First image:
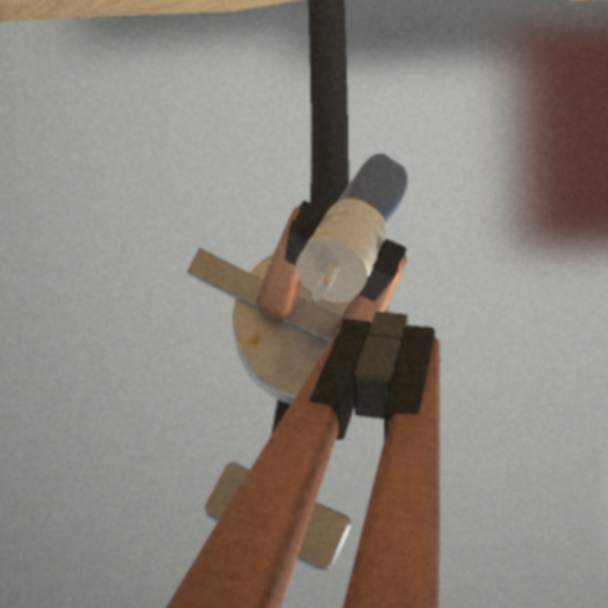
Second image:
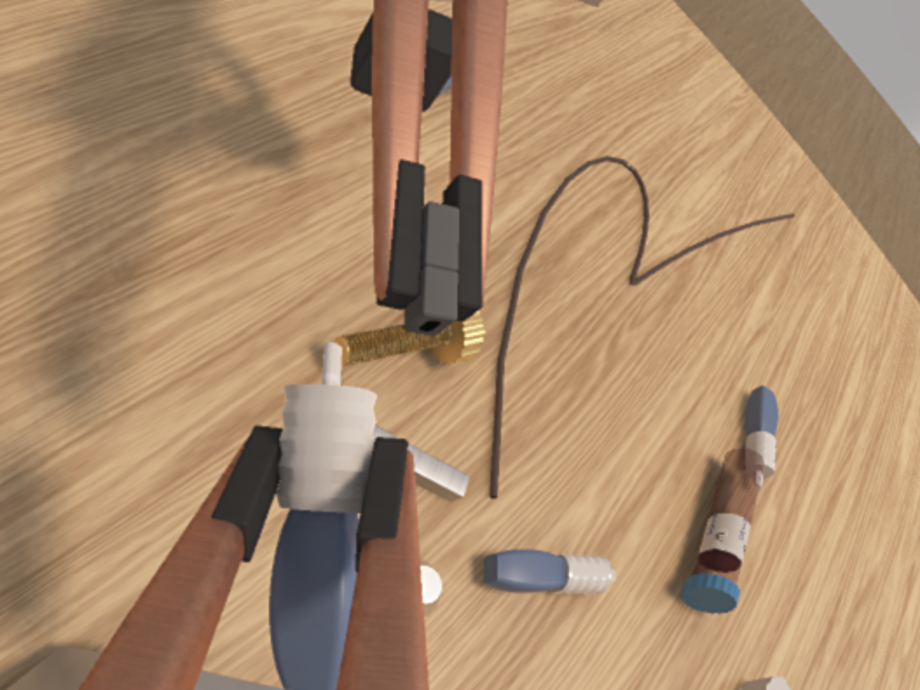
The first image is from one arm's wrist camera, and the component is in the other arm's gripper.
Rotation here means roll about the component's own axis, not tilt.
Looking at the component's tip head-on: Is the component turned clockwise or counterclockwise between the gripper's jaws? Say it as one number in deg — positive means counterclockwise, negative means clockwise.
-9

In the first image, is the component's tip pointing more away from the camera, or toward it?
toward

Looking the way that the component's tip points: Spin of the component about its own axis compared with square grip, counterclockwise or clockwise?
counterclockwise
